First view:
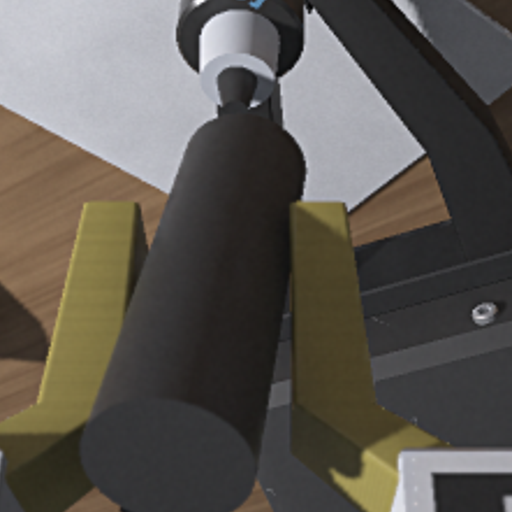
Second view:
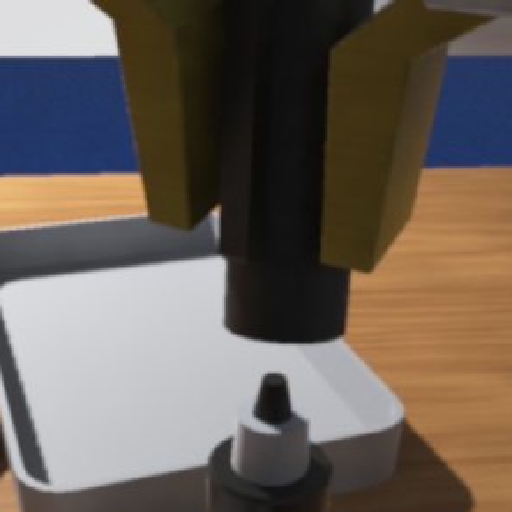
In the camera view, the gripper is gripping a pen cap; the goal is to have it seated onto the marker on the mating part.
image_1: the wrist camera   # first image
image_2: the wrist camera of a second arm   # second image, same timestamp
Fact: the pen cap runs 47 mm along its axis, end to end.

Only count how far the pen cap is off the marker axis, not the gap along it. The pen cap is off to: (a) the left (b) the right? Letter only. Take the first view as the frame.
b

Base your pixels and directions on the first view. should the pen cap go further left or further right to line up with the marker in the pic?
further left

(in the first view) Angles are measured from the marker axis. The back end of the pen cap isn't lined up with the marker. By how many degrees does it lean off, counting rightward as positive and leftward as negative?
-6.4°

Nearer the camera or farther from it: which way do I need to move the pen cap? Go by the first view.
Nearer the camera.

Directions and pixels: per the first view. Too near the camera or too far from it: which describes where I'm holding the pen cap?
Too far from it.

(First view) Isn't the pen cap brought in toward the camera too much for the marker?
No

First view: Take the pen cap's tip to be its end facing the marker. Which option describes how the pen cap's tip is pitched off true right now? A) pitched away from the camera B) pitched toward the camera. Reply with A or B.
A

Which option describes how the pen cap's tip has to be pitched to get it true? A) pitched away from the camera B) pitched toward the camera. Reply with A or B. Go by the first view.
B

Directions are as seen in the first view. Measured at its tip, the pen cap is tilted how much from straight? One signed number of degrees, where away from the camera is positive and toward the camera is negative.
+12.8°
